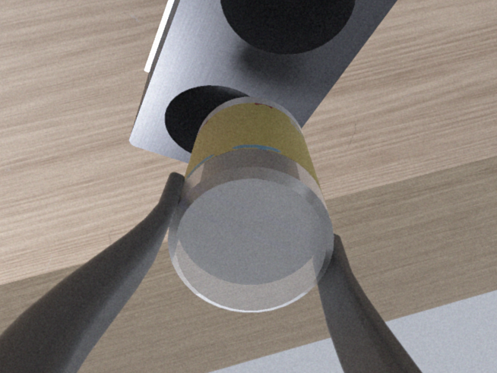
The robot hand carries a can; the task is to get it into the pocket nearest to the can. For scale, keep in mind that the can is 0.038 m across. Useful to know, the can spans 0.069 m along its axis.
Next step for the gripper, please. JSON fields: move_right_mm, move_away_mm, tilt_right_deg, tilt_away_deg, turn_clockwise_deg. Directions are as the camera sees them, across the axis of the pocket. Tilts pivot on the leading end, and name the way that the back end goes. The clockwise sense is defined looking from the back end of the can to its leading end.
{"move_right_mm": -13.2, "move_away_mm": 11.1, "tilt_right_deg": 0, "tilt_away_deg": 29, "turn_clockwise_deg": 0}

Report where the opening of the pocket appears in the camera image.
[216, 126]

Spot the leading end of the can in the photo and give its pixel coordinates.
[250, 148]

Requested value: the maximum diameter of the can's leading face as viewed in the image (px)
97 px

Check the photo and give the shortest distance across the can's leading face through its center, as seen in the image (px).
91 px

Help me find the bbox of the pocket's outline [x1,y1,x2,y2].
[164, 85, 269, 160]

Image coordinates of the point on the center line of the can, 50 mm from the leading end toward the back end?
[250, 211]

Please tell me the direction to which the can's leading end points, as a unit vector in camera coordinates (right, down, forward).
[0.00, -0.39, 0.92]

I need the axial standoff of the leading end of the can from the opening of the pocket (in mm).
20.0 mm

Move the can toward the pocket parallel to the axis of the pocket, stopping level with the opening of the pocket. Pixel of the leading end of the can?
[253, 109]
